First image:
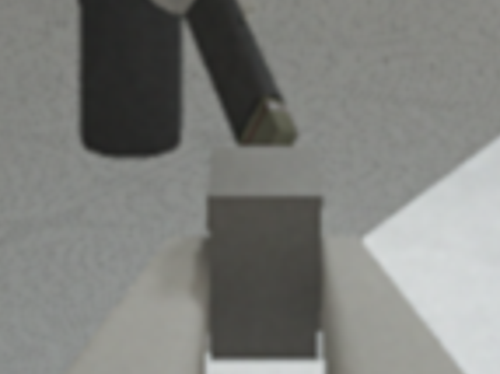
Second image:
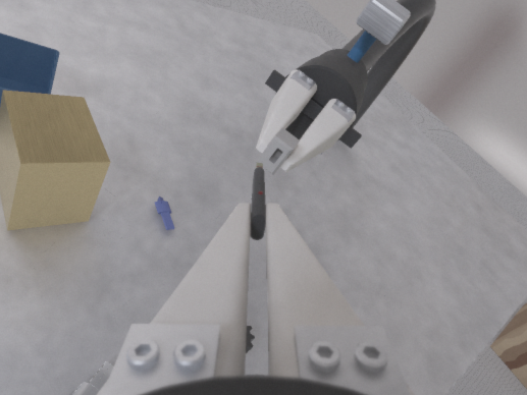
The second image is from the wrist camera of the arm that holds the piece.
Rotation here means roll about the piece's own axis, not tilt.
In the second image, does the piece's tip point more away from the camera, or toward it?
Away
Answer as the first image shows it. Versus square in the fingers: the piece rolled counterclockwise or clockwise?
Counterclockwise
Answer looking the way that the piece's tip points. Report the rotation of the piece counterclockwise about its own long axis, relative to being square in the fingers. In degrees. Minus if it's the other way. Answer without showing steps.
-8
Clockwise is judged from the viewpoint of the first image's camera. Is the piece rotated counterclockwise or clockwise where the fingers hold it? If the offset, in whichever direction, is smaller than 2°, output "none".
Counterclockwise
